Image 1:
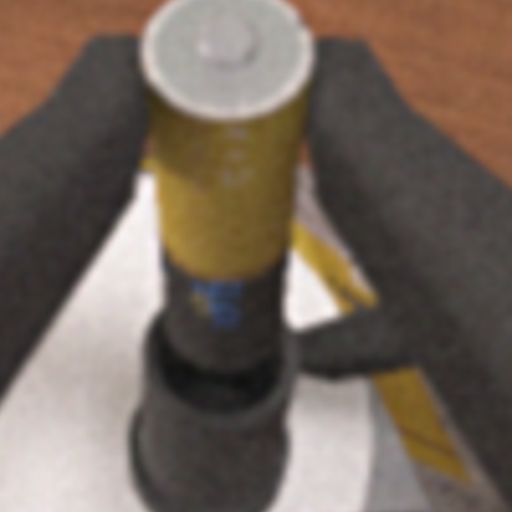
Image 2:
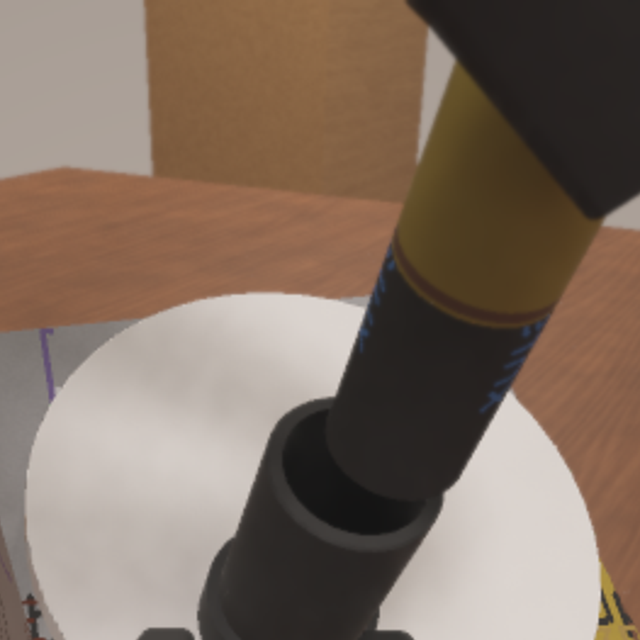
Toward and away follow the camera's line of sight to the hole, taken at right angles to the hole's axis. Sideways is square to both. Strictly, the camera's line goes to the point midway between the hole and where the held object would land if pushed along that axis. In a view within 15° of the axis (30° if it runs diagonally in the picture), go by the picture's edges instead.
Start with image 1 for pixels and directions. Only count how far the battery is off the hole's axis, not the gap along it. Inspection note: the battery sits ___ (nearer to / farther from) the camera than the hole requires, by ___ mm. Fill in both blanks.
Farther from, 3.0 mm

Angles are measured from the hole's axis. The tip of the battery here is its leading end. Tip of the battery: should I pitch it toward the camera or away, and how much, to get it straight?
Toward, 2°

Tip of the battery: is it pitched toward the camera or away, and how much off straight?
Away, 2°

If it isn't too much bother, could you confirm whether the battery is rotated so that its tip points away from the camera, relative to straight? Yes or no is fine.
Yes

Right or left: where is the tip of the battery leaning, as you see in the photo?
right
